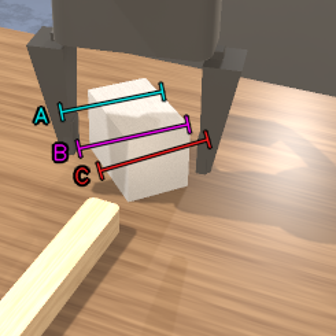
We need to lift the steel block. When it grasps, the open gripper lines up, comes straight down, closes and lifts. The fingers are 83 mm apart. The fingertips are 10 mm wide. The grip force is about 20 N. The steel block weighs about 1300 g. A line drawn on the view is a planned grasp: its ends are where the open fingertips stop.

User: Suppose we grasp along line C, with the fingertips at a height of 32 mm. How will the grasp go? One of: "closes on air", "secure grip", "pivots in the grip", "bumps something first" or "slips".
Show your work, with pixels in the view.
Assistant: Open fingertips: (99, 170) and (207, 139)
Way in: clear.
The fingers overlap it by 18 mm from their tips.
Width at the pads: 46 mm
Once gripped, the pads press on it head-on.
Weight: about 1300 g
Center of mass: (137, 137), 35 mm horizontally from the middle of where it's gripped
That's more twist than the pads can resist.
Answer: pivots in the grip
